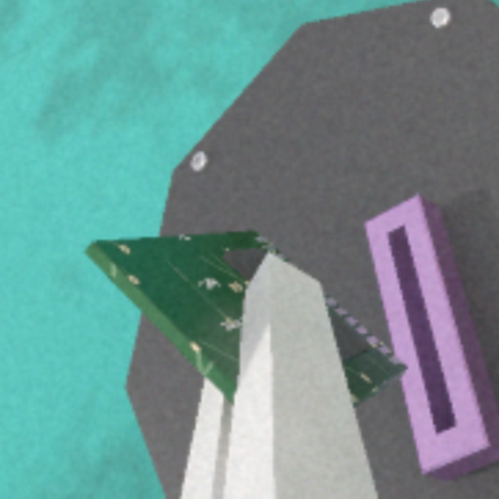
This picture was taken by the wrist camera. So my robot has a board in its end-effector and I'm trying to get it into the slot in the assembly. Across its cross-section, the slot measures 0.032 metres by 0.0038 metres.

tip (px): (326, 300)
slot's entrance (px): (419, 322)
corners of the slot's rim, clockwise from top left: (386, 233), (404, 224), (457, 425), (436, 434)
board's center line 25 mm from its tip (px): (268, 316)
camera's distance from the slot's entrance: 17.8 cm
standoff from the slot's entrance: 18.5 mm
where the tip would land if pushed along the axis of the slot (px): (393, 331)
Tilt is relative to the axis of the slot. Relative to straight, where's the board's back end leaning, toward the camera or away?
It's leaning toward the camera.
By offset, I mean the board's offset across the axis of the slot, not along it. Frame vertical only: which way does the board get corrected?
Toward the top
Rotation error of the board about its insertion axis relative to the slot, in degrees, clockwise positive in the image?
-30.3
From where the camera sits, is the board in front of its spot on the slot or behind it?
behind
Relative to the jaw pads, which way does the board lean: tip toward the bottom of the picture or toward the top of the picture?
down
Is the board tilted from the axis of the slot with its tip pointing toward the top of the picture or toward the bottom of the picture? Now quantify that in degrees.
10.6° up
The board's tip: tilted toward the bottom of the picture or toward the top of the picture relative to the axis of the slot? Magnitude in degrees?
10.6° up
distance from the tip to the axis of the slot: 4.9 mm
